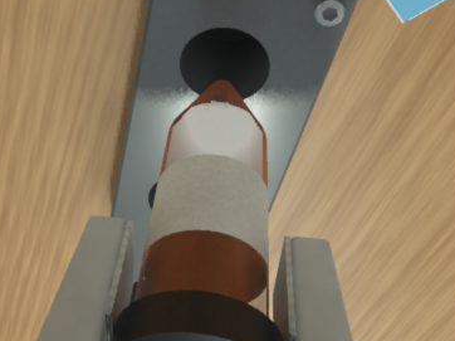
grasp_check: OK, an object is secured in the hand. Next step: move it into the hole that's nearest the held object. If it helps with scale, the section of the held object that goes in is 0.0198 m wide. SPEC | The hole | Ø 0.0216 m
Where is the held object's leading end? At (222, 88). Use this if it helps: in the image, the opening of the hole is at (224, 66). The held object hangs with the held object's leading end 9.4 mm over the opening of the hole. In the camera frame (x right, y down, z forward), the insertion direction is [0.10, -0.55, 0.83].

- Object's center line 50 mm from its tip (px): (203, 284)

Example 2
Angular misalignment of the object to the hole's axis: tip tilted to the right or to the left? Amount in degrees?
0°
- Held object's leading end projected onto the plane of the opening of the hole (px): (224, 65)
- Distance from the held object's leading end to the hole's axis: 0.03 cm
